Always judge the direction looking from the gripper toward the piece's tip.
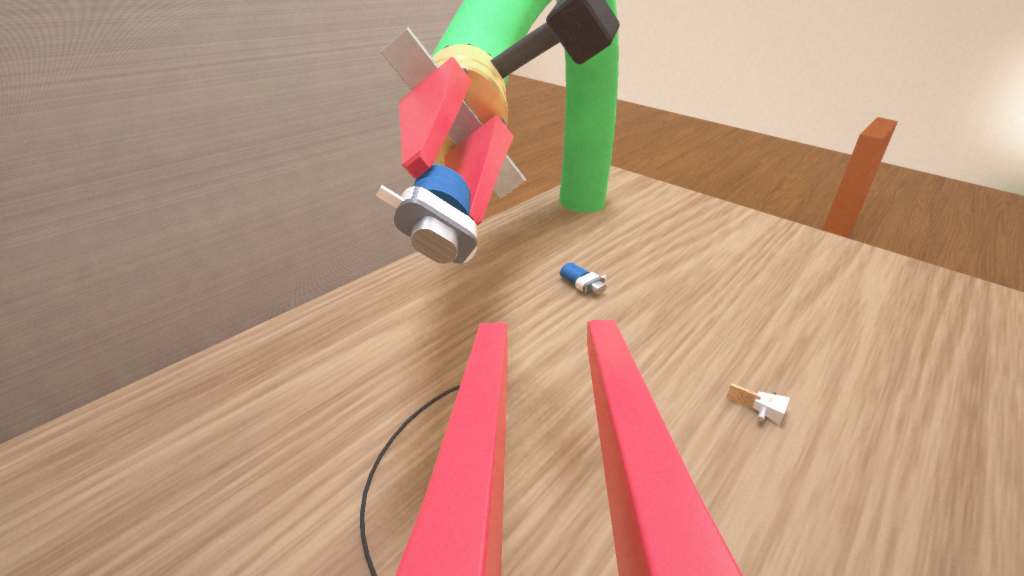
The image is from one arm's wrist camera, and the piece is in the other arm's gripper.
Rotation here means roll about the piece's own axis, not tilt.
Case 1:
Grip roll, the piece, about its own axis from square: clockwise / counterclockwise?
Clockwise
